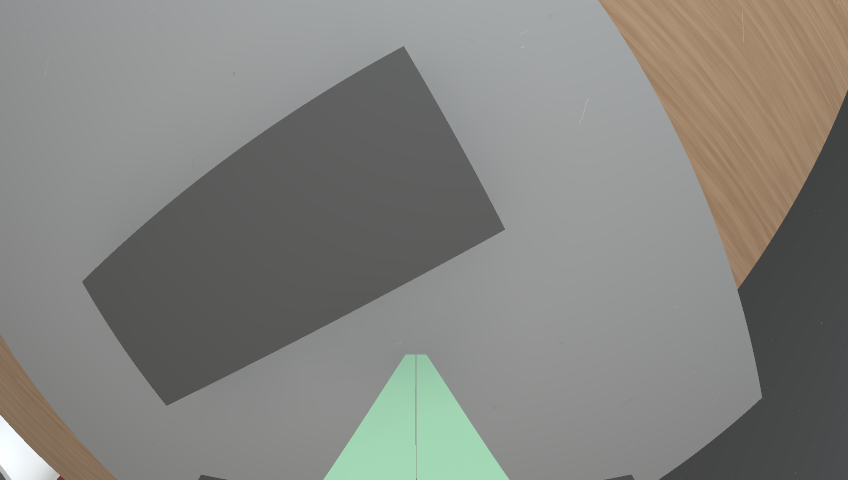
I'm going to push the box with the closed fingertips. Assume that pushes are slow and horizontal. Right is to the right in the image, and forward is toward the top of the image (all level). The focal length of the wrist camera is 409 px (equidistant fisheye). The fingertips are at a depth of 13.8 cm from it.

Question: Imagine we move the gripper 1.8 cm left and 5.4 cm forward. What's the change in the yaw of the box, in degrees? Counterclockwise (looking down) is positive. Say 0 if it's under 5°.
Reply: 21
